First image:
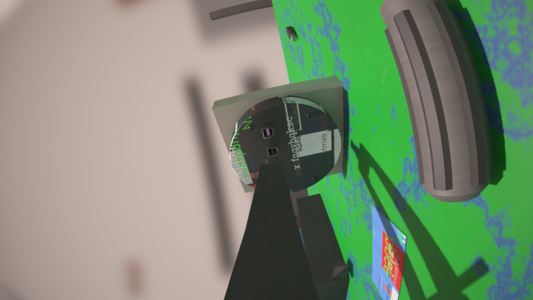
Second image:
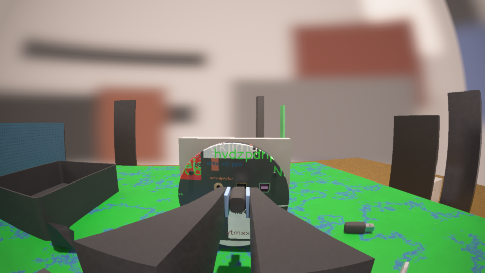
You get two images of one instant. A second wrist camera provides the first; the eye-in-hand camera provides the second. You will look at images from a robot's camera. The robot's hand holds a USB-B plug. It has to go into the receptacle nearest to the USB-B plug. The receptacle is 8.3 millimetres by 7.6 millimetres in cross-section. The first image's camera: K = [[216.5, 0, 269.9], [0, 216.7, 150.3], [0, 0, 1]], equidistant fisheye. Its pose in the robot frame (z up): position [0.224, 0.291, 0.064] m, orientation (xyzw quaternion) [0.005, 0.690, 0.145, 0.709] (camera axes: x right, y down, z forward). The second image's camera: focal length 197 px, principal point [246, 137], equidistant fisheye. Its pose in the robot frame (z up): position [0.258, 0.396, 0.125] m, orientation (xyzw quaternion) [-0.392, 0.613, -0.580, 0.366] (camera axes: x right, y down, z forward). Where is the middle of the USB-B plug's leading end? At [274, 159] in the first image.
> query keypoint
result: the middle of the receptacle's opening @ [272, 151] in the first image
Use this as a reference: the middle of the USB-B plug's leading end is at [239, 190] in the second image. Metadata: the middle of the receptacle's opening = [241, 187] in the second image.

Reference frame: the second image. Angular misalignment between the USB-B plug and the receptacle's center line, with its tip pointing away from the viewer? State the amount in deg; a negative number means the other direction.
+5
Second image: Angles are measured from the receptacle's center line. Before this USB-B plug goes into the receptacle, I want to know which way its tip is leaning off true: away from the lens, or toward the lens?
Away from the lens
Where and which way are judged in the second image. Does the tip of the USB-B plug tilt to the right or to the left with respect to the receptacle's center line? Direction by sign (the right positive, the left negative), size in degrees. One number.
0
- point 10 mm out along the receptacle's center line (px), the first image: [273, 158]
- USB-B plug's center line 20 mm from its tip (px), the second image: [238, 197]
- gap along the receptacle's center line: 9.5 mm
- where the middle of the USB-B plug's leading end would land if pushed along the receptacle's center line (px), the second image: [239, 187]
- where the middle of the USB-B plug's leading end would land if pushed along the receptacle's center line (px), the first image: [272, 152]
